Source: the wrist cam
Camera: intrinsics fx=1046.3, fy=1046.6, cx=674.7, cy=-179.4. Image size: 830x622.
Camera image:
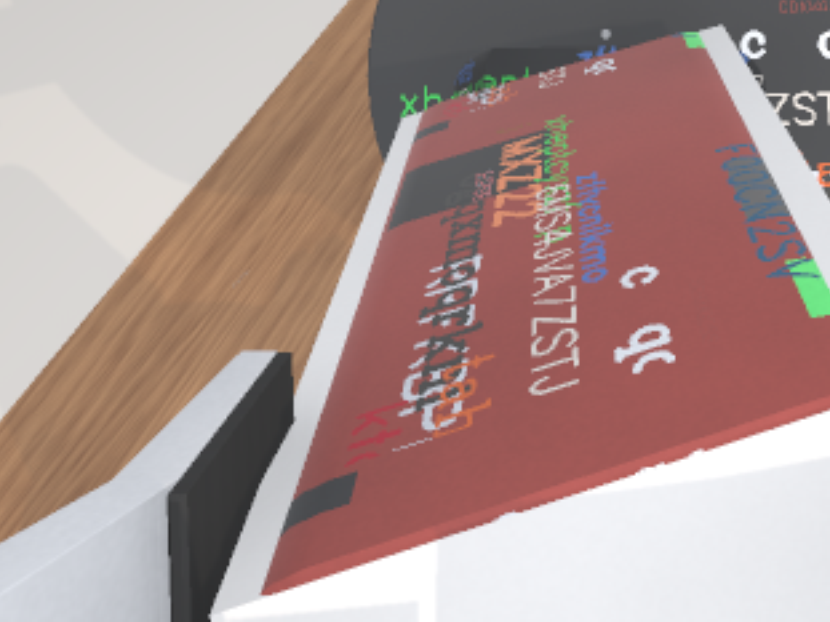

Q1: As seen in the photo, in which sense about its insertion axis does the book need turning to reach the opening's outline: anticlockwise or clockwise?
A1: clockwise
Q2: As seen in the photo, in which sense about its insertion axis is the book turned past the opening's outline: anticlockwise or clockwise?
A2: anticlockwise
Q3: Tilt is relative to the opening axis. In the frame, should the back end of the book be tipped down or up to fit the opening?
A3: up
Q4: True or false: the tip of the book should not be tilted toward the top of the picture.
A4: True
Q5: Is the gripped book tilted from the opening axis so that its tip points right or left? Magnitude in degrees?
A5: Left, 13.7°
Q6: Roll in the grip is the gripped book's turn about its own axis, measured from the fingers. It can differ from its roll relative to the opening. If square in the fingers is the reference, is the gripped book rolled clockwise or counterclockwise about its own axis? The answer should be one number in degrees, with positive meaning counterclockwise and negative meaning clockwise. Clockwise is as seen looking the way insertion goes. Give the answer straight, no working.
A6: +12.7
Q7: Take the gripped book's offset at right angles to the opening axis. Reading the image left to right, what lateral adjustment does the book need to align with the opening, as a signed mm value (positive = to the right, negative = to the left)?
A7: +4 mm
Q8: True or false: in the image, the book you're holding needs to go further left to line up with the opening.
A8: False
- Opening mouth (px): [607, 103]
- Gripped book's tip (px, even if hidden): [575, 119]
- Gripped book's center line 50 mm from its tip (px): [583, 235]
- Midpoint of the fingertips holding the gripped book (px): [611, 446]
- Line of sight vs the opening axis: 15.6°
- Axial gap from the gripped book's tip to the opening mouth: 16 mm
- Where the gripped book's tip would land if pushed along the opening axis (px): [591, 103]
